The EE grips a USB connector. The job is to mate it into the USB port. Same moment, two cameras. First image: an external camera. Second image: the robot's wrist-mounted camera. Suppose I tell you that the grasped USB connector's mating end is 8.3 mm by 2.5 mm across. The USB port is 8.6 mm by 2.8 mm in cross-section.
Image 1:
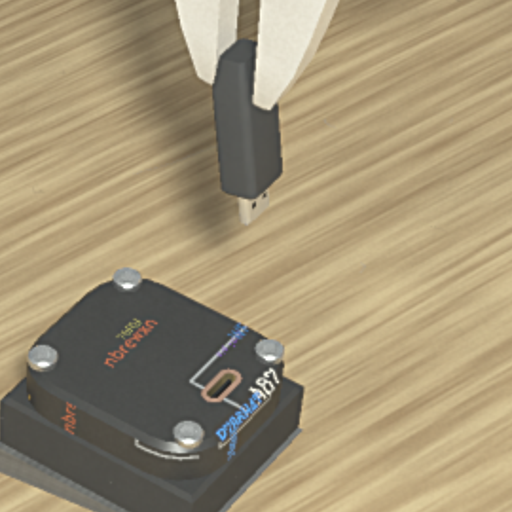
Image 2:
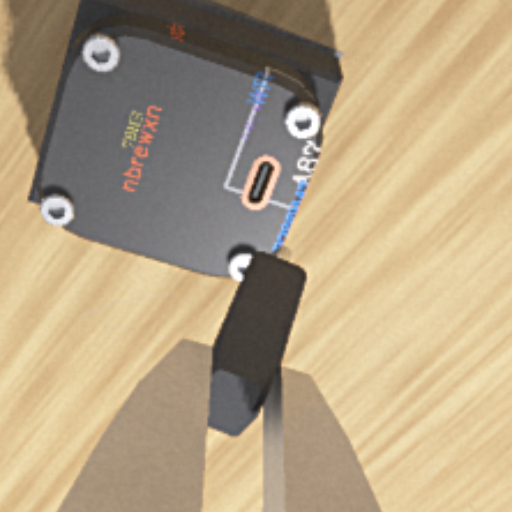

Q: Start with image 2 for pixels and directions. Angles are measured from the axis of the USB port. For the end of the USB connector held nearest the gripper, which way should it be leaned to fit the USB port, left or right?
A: right

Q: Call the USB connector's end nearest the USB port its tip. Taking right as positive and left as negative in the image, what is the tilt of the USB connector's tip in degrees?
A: 10°

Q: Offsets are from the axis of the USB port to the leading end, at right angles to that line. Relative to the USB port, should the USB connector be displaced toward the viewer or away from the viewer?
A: Away from the viewer

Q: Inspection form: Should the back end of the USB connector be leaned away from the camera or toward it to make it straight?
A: The back end should be leaned 5° away from the camera.

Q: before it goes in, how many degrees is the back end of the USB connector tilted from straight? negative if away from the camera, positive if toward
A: +5°

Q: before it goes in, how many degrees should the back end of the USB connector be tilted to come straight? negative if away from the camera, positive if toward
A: -5°

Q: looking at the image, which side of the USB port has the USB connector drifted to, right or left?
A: right

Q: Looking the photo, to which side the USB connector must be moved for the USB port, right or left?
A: Left

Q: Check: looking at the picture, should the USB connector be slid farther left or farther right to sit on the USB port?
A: Farther left
